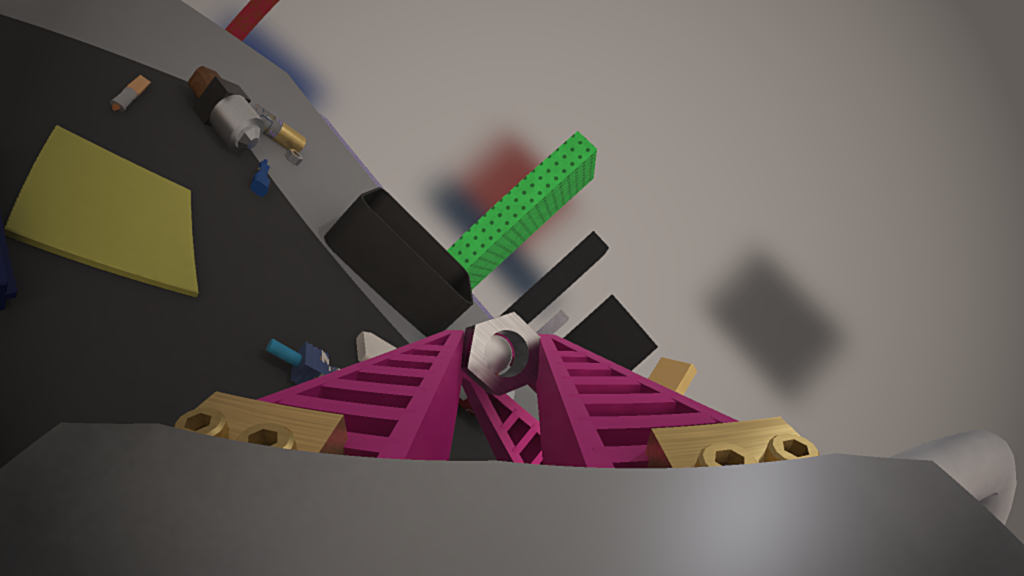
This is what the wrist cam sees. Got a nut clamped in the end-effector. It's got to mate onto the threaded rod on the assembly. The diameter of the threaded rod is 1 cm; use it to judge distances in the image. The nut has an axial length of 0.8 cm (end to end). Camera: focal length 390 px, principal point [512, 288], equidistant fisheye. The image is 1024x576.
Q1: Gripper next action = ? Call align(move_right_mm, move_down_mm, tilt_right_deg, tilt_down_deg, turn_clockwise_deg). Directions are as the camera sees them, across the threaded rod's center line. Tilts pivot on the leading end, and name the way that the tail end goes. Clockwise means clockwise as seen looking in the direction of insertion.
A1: align(0.3, -0.1, -7, -1, 0)
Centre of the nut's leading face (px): [494, 354]
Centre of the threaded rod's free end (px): [493, 354]
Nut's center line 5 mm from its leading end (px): [501, 353]
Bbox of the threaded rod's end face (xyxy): [473, 334, 512, 373]
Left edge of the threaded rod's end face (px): [473, 353]
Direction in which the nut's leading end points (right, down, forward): [-0.36, 0.17, 0.92]

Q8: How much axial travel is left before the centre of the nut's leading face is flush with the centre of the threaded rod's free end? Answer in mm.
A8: Unclear from nearly end-on: roughly 1 to 12 mm. A look from the side would help.
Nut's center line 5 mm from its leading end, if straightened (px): [498, 353]
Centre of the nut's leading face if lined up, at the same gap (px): [495, 353]
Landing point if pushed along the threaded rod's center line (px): [491, 354]
